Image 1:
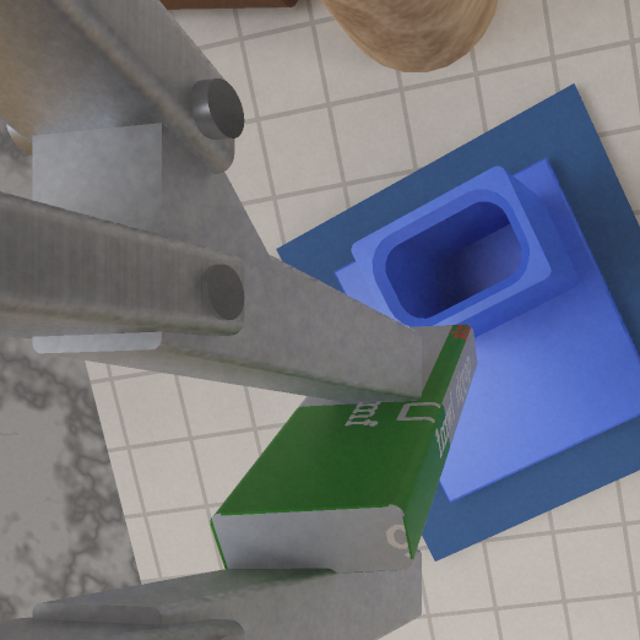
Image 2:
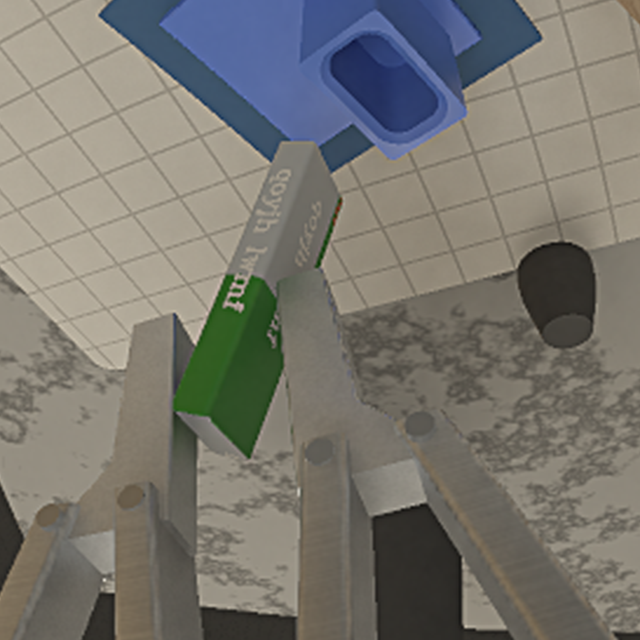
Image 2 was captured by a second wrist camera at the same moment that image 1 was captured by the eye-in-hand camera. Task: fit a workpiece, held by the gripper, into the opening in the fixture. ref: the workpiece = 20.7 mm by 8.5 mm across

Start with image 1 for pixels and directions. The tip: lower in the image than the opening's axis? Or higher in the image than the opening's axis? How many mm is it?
17 mm lower
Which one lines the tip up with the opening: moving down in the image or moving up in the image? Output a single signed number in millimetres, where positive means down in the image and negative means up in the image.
-17
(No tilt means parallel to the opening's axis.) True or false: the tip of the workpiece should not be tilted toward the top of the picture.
True
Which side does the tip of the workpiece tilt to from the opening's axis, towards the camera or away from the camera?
Away
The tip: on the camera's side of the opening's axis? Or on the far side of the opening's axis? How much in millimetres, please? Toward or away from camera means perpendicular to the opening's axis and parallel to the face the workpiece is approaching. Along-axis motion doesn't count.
3 mm to the camera's side
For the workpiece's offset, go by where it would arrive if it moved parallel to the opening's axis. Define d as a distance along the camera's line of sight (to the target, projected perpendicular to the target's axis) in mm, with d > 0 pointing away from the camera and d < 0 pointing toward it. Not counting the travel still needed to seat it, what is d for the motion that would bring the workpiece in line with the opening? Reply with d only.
3
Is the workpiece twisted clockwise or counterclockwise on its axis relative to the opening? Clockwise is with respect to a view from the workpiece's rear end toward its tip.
Clockwise
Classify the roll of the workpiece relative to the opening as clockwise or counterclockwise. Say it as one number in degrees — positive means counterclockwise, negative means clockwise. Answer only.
-24
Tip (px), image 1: (416, 349)
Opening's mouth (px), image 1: (449, 260)
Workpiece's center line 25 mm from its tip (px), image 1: (386, 406)
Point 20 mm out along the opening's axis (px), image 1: (414, 250)
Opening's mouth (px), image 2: (385, 89)
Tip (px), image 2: (312, 172)
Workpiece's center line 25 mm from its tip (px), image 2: (276, 268)
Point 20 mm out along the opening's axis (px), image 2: (389, 140)
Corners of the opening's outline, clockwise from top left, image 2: (319, 68), (373, 29), (448, 111), (395, 144)
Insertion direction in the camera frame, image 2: [0.13, -0.76, 0.64]
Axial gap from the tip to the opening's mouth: 24 mm
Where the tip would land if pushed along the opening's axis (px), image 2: (315, 108)
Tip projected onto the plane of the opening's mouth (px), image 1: (459, 346)
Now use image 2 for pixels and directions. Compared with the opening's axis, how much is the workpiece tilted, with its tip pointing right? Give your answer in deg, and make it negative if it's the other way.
16
